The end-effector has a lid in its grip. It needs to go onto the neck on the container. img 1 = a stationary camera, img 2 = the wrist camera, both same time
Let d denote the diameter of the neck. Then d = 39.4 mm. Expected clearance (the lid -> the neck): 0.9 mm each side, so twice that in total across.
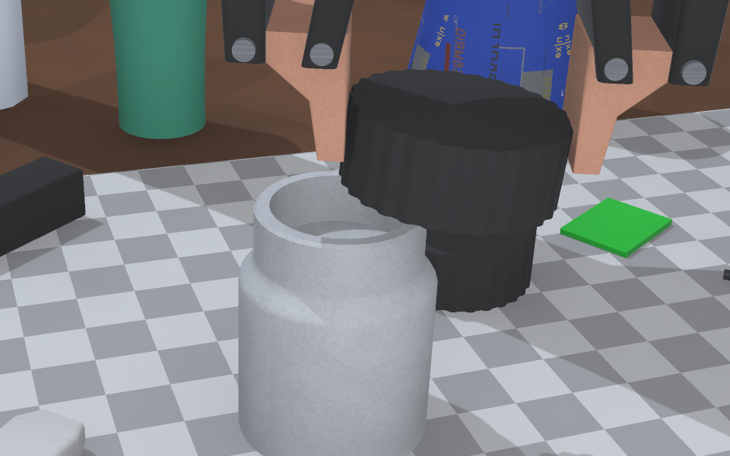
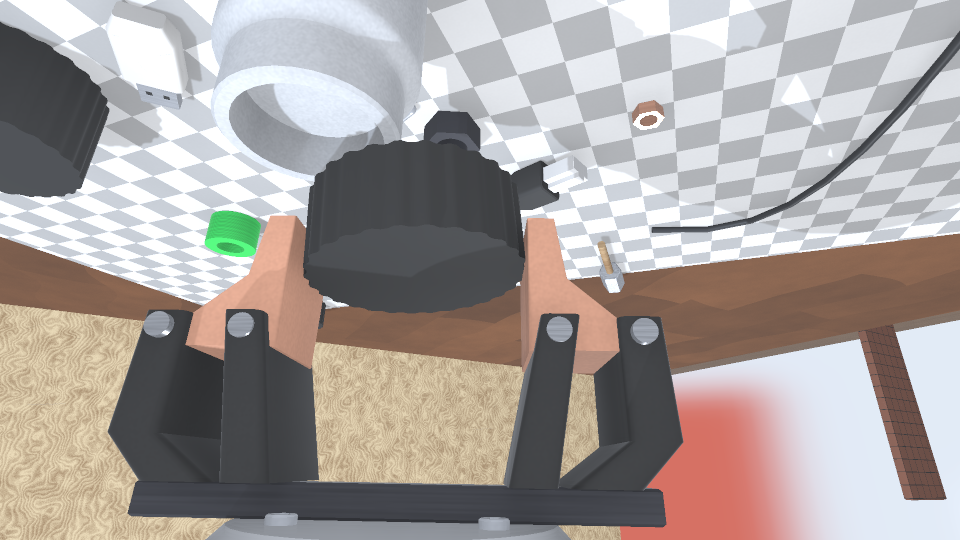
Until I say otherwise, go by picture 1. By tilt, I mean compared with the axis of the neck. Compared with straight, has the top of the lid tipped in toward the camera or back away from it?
It has tipped 1.7 degrees back away from the camera.

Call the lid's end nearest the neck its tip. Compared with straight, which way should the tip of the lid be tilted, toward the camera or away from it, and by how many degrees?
Away from the camera, 1.7°
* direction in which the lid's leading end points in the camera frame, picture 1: [-0.13, 0.89, 0.43]
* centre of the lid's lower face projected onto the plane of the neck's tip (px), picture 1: (444, 232)
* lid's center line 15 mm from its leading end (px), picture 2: (417, 265)
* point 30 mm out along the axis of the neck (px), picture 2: (287, 262)
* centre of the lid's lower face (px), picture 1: (447, 186)
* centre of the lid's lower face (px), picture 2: (416, 205)
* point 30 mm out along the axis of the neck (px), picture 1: (346, 80)
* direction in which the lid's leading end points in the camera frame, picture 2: [-0.07, -0.91, 0.40]
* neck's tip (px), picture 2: (309, 136)

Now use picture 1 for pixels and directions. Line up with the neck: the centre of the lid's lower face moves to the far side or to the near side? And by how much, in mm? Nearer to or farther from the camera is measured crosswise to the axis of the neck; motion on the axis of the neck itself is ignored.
far side, 10.0 mm

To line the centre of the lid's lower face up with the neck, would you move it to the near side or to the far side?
far side
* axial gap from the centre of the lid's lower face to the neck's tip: 11.0 mm
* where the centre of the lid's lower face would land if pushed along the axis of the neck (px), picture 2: (419, 165)
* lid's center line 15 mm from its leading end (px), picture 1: (459, 121)
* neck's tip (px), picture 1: (341, 205)
